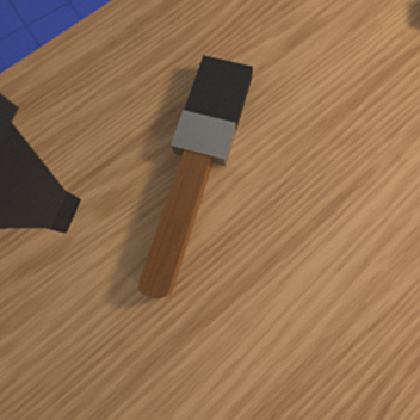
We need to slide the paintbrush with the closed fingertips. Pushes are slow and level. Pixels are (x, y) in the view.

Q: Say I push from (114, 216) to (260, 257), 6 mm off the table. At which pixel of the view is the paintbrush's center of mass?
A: (199, 154)

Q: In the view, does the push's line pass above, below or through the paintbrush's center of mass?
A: Below it

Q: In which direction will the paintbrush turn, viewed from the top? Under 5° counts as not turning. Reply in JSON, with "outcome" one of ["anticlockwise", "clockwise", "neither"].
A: {"outcome": "anticlockwise"}
